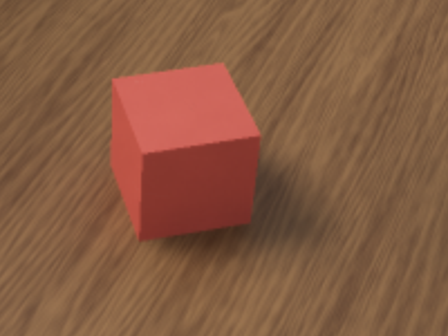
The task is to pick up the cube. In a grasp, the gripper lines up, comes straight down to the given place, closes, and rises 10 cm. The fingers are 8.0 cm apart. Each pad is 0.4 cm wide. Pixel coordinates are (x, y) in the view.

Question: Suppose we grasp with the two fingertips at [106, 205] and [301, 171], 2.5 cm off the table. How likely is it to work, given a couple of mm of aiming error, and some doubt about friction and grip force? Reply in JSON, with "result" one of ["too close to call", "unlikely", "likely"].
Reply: {"result": "too close to call"}
